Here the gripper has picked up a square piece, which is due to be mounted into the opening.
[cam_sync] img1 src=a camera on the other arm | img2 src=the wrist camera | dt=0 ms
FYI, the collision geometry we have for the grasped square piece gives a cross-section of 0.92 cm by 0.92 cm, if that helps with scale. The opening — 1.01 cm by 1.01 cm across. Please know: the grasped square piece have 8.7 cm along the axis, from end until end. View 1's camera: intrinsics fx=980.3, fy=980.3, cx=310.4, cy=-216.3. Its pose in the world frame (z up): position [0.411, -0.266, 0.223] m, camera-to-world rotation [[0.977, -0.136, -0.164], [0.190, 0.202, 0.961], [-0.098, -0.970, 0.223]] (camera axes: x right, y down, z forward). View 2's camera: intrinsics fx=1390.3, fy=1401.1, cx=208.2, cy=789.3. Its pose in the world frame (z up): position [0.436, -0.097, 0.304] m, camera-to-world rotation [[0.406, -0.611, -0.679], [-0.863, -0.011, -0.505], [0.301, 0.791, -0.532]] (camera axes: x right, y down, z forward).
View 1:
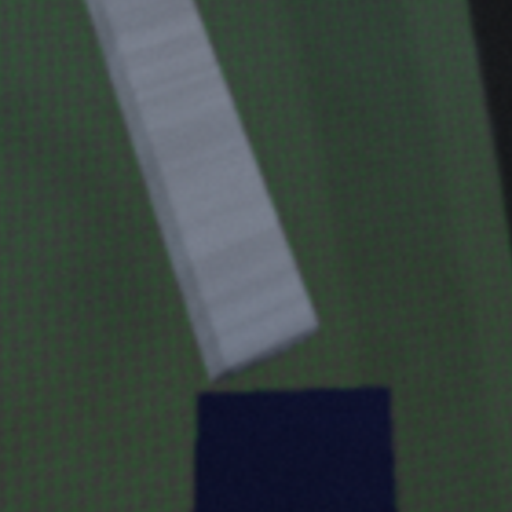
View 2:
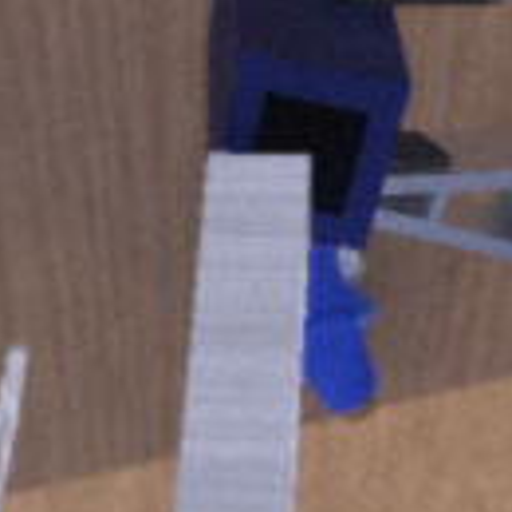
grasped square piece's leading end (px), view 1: [265, 359]
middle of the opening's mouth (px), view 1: [293, 389]
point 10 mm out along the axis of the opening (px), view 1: [291, 265]
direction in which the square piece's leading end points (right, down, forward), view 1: [0.40, 0.78, -0.48]
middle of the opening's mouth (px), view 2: [305, 156]
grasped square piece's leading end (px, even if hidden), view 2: [260, 187]
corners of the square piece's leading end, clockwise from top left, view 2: [215, 153], [303, 153], [304, 219], [220, 219]
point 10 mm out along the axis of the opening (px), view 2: [310, 205]
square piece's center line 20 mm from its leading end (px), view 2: [247, 364]
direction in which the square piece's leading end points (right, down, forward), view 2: [0.07, -0.93, 0.35]
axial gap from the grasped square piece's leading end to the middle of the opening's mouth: 2.5 mm
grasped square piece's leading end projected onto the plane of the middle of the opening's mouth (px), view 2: [260, 175]
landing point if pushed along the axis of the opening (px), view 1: [266, 390]
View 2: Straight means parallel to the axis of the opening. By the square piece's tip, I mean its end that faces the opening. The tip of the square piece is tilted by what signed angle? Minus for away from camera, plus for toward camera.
+21°
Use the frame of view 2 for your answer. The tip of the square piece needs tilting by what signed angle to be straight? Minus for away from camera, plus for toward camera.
-21°
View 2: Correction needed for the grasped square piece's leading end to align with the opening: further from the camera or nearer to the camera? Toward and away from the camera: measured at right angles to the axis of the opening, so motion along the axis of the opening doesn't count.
nearer
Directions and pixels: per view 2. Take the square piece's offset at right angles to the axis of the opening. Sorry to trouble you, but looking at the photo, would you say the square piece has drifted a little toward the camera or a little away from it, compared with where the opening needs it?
away
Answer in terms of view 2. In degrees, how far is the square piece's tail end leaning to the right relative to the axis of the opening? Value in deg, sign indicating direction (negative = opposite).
-7
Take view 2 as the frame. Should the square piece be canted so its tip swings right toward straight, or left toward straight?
Left
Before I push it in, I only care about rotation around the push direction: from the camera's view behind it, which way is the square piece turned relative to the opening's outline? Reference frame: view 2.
Counterclockwise
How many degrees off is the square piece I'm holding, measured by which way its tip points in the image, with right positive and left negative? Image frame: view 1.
22°
